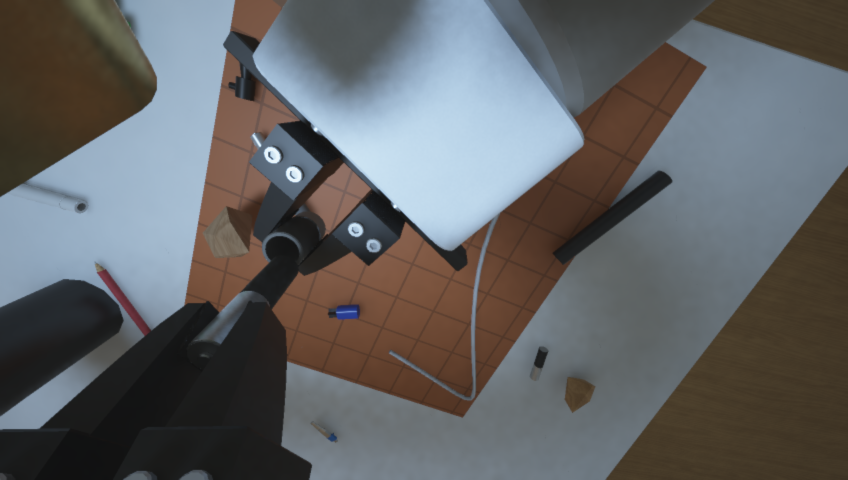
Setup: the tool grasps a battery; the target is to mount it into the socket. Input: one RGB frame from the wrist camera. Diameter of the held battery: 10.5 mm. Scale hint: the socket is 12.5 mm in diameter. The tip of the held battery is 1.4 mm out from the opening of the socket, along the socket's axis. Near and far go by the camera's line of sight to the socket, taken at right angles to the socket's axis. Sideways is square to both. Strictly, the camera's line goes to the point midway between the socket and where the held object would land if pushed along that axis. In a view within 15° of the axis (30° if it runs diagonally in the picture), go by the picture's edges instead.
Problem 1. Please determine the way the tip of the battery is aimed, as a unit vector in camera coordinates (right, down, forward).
[-0.01, -0.40, 0.92]
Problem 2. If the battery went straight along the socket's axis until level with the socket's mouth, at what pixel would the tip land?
(286, 265)
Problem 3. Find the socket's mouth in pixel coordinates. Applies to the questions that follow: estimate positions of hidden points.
(282, 251)
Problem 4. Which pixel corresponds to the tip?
(284, 267)
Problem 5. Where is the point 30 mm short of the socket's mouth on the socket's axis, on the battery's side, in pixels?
(235, 293)
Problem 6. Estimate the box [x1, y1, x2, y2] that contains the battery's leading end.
[271, 255, 298, 278]
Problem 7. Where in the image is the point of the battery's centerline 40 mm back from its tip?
(218, 345)
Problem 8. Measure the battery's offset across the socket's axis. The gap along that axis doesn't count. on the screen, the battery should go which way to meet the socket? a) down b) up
b
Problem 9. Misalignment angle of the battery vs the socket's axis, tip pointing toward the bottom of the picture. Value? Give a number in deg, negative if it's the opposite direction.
-2.2
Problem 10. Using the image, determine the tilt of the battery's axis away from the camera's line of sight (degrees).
37.1°
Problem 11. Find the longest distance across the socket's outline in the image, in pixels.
35 px
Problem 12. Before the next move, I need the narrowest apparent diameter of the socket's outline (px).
29 px
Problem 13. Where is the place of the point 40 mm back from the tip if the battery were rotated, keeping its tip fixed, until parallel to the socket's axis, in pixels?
(216, 338)
